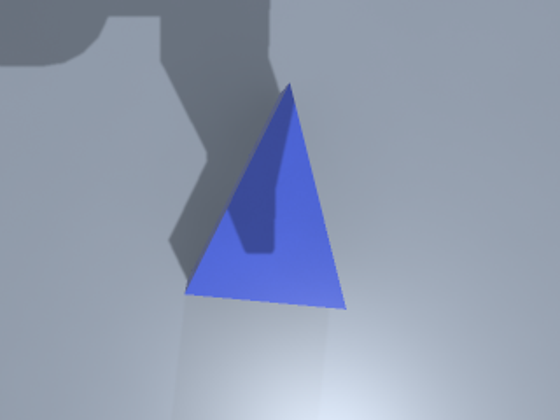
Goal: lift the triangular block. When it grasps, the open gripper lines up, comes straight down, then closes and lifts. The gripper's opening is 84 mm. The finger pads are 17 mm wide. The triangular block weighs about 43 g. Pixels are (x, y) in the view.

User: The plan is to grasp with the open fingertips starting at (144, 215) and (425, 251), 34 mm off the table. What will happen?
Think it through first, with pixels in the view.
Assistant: Way in: clear.
Between the pads: nothing. They close 5 mm short of it.
Answer: The fingers miss it, and close on air.
